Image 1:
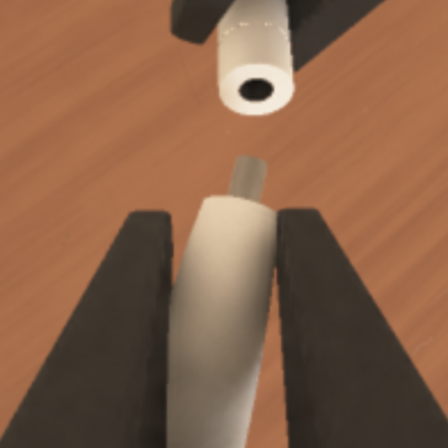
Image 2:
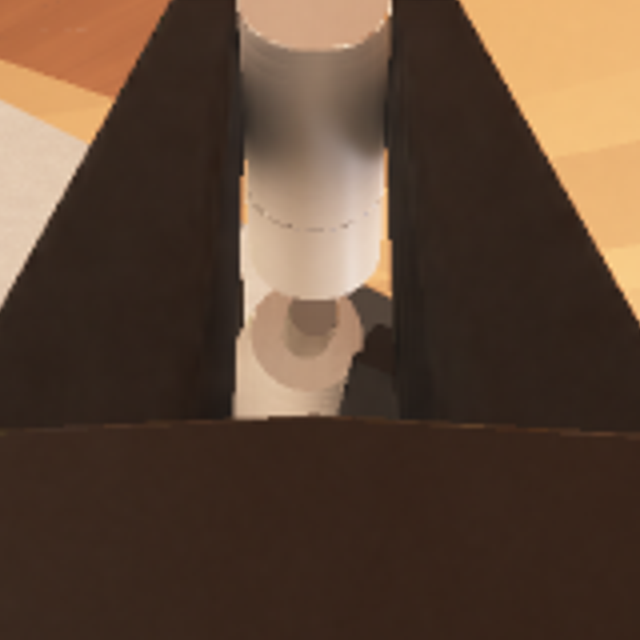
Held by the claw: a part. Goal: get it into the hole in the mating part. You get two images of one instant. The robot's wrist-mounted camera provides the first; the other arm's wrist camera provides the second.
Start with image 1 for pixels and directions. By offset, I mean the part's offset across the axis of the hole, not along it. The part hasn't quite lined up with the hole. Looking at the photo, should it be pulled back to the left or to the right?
It should be pulled back to the right.

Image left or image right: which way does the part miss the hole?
Image left

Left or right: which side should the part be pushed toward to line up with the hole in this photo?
right

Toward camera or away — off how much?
2 mm away from the camera.

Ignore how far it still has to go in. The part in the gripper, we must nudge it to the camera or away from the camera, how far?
To the camera, 2 mm.

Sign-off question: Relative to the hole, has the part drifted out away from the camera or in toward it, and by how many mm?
Out away from the camera, 2 mm

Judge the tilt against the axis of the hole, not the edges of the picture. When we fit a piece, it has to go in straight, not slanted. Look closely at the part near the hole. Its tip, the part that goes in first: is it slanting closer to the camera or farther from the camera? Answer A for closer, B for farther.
A

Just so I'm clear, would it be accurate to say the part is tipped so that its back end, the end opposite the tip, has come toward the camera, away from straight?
No

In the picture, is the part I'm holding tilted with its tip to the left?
No

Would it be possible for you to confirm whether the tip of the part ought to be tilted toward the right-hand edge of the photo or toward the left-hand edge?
It ought to be tilted toward the left-hand edge.
